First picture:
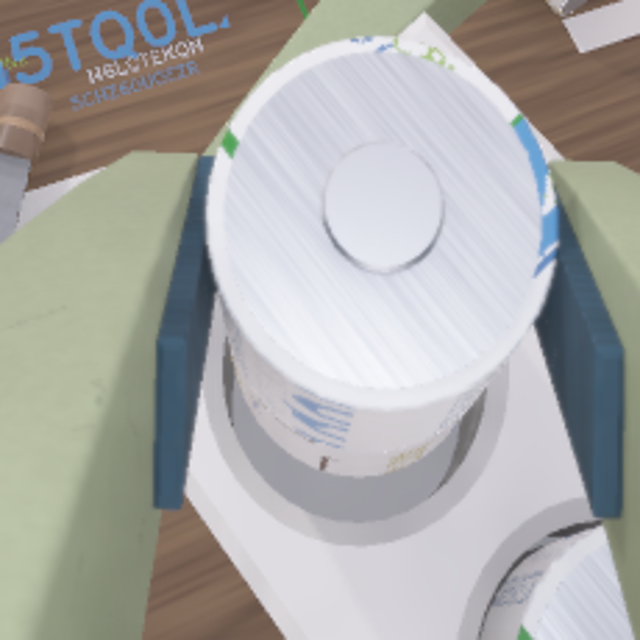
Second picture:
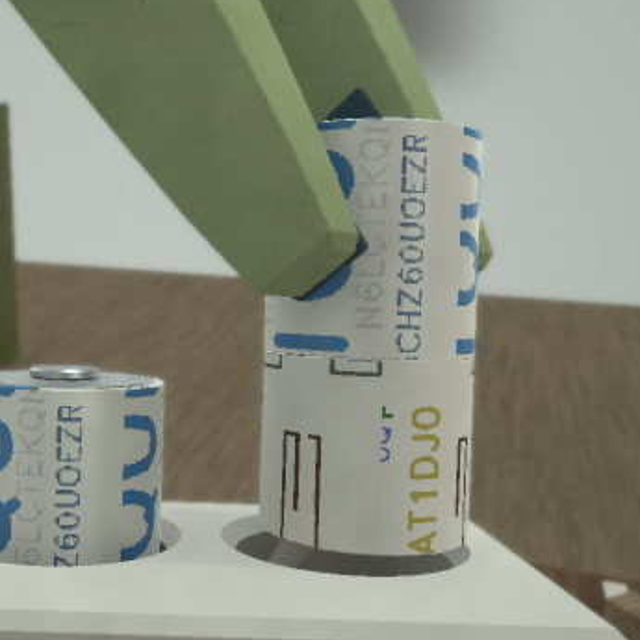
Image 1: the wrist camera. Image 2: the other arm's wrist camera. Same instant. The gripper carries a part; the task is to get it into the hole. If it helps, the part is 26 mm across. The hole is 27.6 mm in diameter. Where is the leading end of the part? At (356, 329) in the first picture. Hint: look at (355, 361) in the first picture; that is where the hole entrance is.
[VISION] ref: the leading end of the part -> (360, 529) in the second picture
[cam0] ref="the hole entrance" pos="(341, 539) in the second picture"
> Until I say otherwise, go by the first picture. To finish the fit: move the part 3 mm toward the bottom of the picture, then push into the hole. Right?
Yes. It's already straight, so go ahead.
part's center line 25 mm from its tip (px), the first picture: (367, 278)
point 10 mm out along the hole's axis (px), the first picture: (359, 344)
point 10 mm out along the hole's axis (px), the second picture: (344, 462)
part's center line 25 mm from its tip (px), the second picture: (367, 333)
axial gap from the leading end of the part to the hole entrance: 2 mm
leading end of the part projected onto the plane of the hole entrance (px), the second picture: (360, 543)
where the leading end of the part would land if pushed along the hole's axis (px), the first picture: (356, 332)

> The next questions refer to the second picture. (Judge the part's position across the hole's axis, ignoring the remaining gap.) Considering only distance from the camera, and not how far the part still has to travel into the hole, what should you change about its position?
Move it farther from the camera

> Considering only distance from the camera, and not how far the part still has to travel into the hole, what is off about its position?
It is too close to the camera
